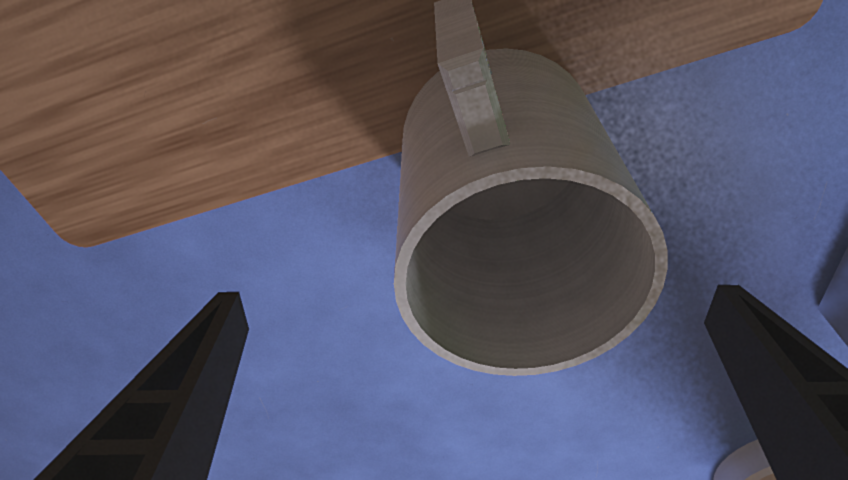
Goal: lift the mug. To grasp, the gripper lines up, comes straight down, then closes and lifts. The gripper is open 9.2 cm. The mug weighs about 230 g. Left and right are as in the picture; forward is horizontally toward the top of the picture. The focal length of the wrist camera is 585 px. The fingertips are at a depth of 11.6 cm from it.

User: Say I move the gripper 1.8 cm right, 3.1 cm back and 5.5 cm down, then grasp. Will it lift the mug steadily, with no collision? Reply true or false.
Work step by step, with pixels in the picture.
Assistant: Open fingertips: (366, 260) and (668, 256)
Their height above the table: 8.4 cm
Way in: clear.
The fingers overlap it by 0.9 cm from their tips.
Width at the pads: 7.8 cm
Once gripped, the pads press on it head-on.
Weight: about 230 g
Center of mass: (503, 178), 0.3 cm horizontally from the middle of where it's gripped
The pads can hold that.
Answer: true

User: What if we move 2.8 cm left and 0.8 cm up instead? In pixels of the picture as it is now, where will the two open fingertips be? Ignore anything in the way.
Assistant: (83, 341) and (577, 334)

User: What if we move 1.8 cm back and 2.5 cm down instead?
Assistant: (281, 295) and (649, 290)

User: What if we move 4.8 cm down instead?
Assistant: (289, 185) and (637, 179)

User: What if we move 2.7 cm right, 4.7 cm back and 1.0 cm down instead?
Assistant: (389, 417) and (745, 412)

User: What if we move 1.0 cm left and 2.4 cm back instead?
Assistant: (219, 389) and (635, 384)

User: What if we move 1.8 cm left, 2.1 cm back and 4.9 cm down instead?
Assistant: (236, 246) and (558, 241)

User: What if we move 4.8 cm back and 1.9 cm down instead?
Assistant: (293, 389) and (631, 385)
